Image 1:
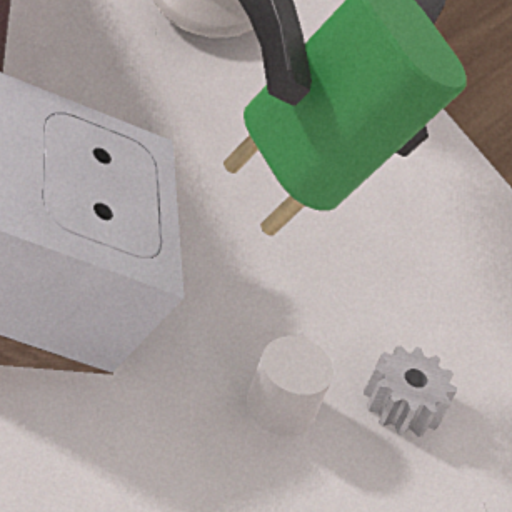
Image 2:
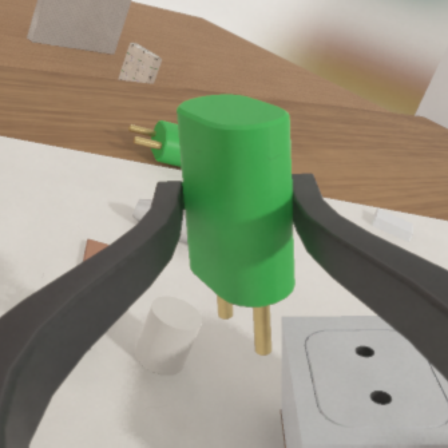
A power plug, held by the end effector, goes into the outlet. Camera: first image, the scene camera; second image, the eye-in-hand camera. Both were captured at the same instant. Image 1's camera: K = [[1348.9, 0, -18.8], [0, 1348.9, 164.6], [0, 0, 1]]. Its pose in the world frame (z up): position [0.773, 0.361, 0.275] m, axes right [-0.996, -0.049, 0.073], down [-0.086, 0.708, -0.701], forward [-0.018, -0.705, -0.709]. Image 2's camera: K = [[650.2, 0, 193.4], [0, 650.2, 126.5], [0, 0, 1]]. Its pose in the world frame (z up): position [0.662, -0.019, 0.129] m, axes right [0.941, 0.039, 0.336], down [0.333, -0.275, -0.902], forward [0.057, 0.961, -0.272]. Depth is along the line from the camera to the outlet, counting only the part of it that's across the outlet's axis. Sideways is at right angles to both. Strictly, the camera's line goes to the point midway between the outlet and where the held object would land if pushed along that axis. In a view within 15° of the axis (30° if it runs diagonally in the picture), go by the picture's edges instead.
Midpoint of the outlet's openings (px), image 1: (102, 183)
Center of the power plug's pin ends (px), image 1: (247, 198)
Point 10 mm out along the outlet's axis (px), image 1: (123, 157)
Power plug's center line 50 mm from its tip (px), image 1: (381, 64)
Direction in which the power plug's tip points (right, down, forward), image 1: [-0.47, 0.61, 0.64]
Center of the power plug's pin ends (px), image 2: (243, 333)
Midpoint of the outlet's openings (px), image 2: (372, 373)
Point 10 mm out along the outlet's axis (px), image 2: (373, 340)
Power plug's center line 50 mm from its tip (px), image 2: (233, 152)
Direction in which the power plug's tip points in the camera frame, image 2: [0.07, 0.96, 0.27]
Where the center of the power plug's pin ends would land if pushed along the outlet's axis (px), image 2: (244, 373)
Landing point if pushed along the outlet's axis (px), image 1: (219, 228)
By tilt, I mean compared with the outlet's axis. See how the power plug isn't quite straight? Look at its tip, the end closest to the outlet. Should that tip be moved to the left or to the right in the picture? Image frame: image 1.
Right
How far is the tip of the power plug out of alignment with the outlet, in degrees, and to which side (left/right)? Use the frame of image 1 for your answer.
2 degrees, left
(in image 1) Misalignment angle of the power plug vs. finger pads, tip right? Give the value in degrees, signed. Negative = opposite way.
0
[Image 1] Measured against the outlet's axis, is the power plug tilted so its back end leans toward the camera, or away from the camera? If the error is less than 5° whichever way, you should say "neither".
neither
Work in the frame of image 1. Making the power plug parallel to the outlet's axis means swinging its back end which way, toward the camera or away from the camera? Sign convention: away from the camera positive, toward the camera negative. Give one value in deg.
-1
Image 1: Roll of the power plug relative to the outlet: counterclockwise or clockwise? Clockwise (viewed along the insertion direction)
Counterclockwise
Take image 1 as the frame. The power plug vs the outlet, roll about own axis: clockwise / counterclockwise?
Counterclockwise
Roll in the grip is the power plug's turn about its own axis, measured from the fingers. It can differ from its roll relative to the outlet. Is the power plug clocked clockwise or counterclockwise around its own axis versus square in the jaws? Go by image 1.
Counterclockwise
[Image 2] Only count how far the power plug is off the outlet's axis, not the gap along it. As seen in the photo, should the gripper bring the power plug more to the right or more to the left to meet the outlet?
It should bring it more to the right.
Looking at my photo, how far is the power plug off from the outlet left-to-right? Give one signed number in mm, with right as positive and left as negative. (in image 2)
-33.5 mm
